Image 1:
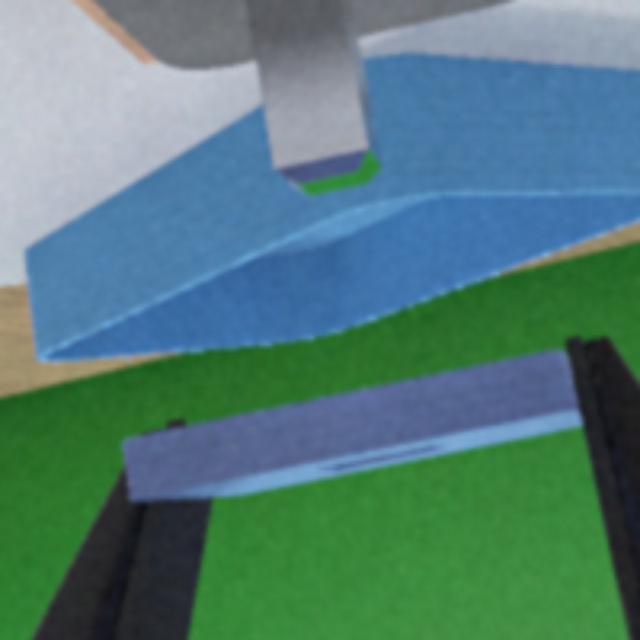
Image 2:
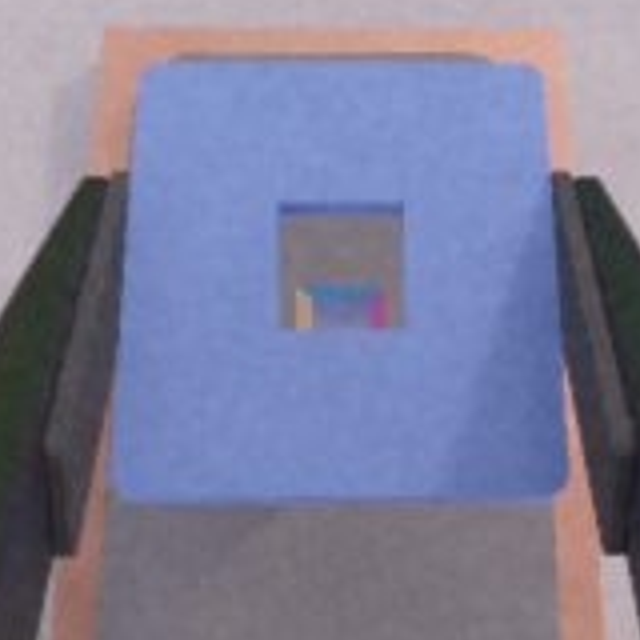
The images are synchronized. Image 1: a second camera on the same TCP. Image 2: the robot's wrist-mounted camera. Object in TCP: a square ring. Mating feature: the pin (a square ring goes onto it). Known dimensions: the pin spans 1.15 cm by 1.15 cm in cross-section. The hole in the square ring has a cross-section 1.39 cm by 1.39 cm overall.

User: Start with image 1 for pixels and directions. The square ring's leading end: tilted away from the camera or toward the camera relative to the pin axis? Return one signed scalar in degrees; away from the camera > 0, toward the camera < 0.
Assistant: 0
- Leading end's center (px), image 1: (373, 405)
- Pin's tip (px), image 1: (333, 184)
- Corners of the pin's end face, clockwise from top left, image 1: (297, 184), (358, 171), (368, 183), (309, 196)
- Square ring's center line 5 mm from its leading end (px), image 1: (381, 448)
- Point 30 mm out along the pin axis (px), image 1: (378, 431)
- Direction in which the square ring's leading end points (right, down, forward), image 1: [-0.19, -0.94, 0.27]
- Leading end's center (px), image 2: (340, 278)
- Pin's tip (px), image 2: (340, 328)
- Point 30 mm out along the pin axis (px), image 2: (340, 269)
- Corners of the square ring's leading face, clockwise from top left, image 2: (144, 81), (536, 81), (563, 502), (116, 503)
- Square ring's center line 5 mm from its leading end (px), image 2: (340, 267)
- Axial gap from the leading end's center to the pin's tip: 26.9 mm
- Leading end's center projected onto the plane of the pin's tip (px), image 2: (340, 329)
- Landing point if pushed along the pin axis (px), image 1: (332, 184)
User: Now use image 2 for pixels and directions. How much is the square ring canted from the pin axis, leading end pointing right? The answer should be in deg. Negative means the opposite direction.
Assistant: 0
